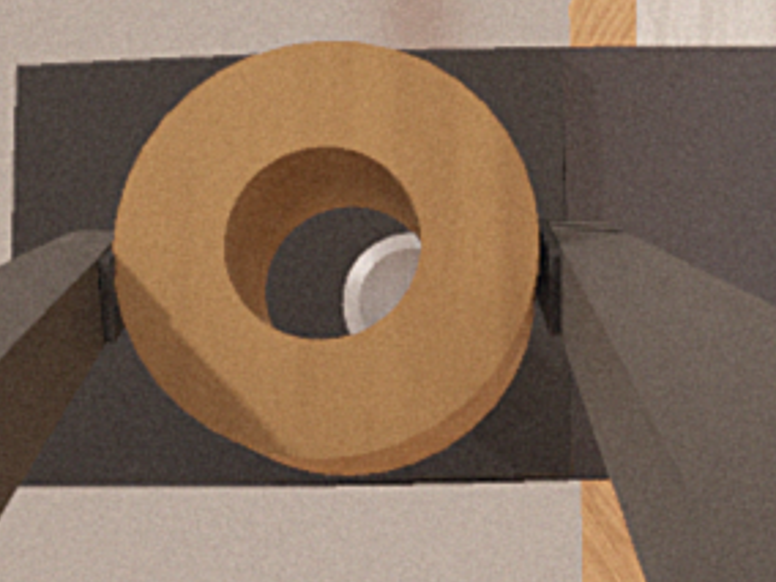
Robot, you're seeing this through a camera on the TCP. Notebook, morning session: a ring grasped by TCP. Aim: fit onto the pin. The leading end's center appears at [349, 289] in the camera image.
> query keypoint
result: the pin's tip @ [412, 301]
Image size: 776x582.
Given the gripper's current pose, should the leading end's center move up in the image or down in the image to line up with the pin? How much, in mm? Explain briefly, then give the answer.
Leading end at [349, 289], pin at [412, 301]
Gap along the axis ≈ 26.9 mm
Pushed straight on, it lands at [365, 306]
Its miss has a component of 4.9 px down in the image
Scale that way ≈ 8.0 px/mm
Offset = 4.9 / 8.0 = 0.6 mm
=> 0.6 mm up
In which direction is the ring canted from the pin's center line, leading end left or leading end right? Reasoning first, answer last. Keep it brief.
Leading end at [349, 289]
20 mm back along its center line: [322, 243]
If it were straight, that would be at [333, 271]
The difference has a component of 11.0 px left
At about 11.03 px/mm, that's 11.0 / 11.03 = 1.0 mm
Its rear end leans asin(1.0 / 20) = 3° that way, so its leading end points right
=> Right
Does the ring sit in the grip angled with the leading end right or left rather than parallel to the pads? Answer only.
Right
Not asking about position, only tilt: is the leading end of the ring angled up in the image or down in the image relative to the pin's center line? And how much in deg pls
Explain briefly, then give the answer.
Leading end at [349, 289]
20 mm back along its center line: [322, 243]
If it were straight, that would be at [333, 271]
The difference has a component of 28.5 px up in the image
At about 11.03 px/mm, that's 28.5 / 11.03 = 2.6 mm
Its rear end leans asin(2.6 / 20) = 7° that way, so its leading end points down in the image
=> 7 degrees down
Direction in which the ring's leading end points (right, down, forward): [0.04, 0.22, 0.97]
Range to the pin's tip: 16.8 cm
